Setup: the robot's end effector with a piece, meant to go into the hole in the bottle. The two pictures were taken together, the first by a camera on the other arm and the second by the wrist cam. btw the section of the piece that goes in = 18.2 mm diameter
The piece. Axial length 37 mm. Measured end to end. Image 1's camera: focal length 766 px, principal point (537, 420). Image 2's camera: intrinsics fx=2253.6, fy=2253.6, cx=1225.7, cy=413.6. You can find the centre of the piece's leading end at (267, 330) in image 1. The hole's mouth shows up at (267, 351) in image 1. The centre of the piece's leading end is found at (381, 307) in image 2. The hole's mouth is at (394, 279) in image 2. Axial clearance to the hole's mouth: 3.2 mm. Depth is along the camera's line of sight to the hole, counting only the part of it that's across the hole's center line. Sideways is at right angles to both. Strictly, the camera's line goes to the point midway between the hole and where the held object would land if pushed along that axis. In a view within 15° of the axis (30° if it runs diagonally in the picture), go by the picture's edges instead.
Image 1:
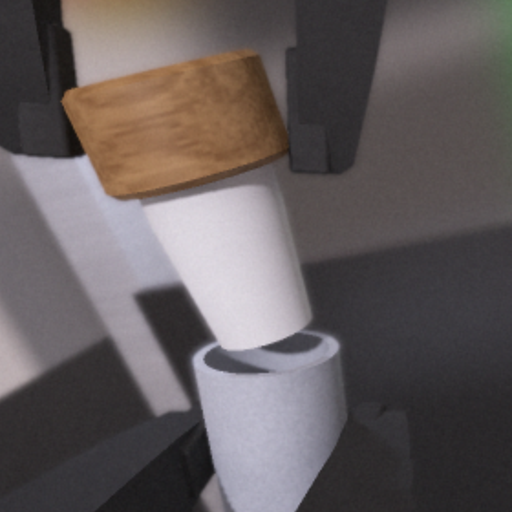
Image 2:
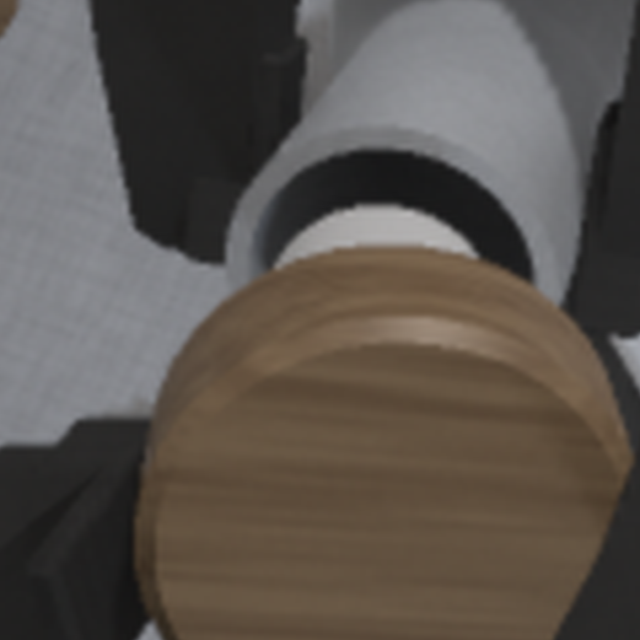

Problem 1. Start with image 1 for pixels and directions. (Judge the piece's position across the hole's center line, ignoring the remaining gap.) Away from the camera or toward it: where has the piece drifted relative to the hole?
Away from it
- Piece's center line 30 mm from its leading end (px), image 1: (184, 127)
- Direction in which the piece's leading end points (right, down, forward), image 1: [0.21, 0.86, 0.47]
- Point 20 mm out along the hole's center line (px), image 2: (329, 397)
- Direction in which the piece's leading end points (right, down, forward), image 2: [-0.35, -0.38, 0.86]
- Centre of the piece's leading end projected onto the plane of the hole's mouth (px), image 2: (390, 290)
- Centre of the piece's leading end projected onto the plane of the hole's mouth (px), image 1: (270, 349)
